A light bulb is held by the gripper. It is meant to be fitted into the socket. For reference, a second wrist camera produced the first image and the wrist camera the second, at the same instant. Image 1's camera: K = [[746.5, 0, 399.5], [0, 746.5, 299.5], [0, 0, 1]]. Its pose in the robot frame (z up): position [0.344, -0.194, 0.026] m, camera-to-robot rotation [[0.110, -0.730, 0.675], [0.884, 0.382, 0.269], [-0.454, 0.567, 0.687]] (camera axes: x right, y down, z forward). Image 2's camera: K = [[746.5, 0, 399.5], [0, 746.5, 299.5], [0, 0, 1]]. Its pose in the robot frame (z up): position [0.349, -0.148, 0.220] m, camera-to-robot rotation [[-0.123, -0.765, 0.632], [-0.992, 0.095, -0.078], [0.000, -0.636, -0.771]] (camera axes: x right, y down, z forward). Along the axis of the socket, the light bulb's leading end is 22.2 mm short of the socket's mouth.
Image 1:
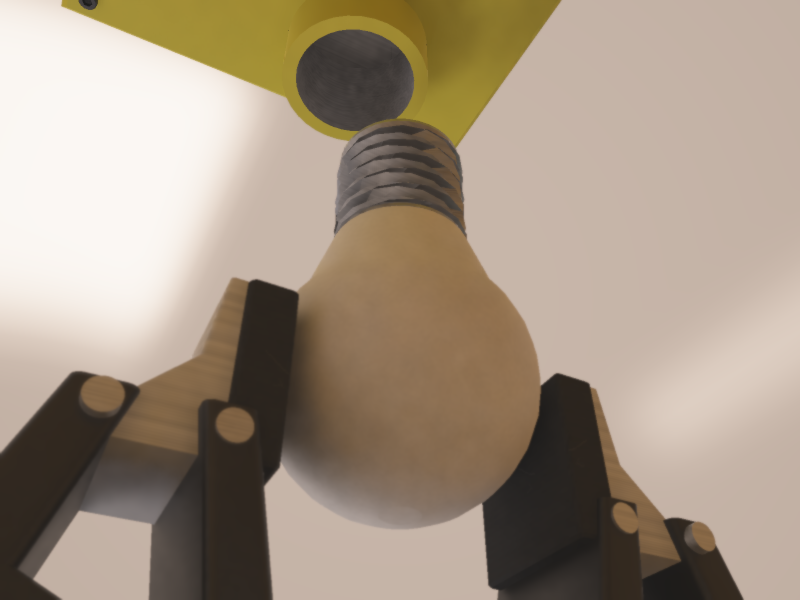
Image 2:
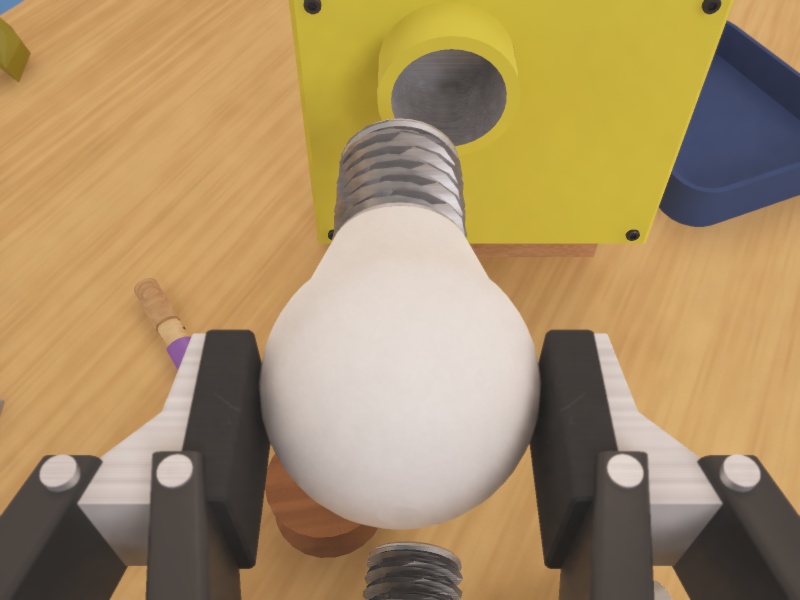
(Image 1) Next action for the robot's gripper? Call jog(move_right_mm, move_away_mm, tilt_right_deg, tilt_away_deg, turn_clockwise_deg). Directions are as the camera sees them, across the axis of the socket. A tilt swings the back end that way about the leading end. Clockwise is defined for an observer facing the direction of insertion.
jog(-10.2, -4.3, 0, 0, 0)
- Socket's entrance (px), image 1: (355, 83)
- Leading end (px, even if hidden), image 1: (400, 165)
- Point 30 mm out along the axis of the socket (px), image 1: (349, 172)
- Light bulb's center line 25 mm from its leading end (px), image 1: (400, 252)
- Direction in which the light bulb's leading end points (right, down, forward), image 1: [0.00, -0.77, 0.64]
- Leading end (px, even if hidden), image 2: (400, 165)
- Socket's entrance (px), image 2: (448, 100)
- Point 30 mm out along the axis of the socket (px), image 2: (454, 190)
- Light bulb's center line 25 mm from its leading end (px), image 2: (400, 252)
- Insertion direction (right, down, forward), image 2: [0.00, -0.77, 0.64]
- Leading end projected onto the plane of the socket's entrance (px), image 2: (400, 101)
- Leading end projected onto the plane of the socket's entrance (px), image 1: (400, 101)
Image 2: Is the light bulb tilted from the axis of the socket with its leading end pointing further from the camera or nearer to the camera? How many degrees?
0.0 degrees
